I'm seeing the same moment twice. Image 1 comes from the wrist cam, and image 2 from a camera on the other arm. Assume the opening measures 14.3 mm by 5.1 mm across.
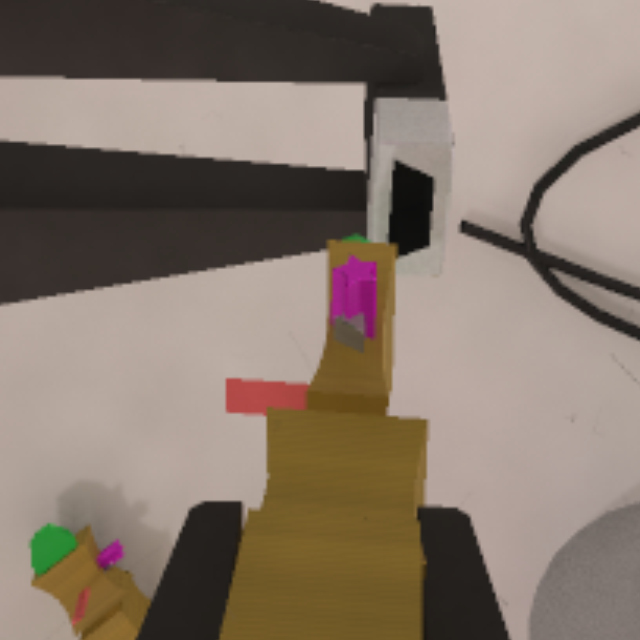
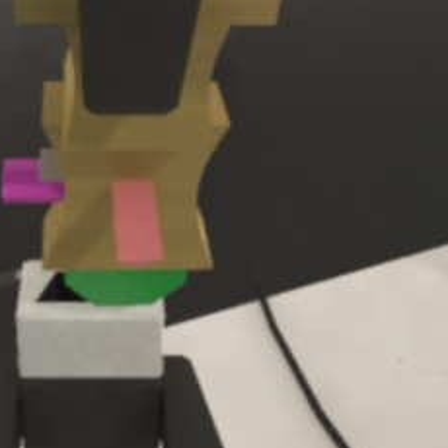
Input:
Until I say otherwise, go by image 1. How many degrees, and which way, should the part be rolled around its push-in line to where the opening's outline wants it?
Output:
2° clockwise.

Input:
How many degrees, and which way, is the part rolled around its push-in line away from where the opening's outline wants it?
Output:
2° counterclockwise.

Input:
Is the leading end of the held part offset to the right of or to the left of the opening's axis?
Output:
left

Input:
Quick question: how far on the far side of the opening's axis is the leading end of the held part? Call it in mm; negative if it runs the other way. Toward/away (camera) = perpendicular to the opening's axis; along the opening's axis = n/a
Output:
3.3

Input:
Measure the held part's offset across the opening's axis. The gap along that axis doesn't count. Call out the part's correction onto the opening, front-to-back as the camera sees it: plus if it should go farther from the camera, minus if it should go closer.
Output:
-3.3 mm

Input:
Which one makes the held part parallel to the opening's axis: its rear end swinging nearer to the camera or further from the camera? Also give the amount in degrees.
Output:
nearer, 1 deg
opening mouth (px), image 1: (410, 211)
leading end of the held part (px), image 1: (365, 259)
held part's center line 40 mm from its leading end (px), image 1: (335, 597)
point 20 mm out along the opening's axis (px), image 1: (421, 336)
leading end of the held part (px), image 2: (122, 297)
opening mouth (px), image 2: (90, 286)
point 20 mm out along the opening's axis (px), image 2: (90, 156)
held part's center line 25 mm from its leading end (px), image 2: (131, 131)
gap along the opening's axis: 3.7 mm
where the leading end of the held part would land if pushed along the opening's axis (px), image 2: (122, 321)
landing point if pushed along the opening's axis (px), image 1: (365, 238)

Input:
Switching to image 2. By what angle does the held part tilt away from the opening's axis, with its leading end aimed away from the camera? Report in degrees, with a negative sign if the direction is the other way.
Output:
4

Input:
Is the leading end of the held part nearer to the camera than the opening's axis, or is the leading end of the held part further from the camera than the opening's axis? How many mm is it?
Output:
nearer, 5.3 mm
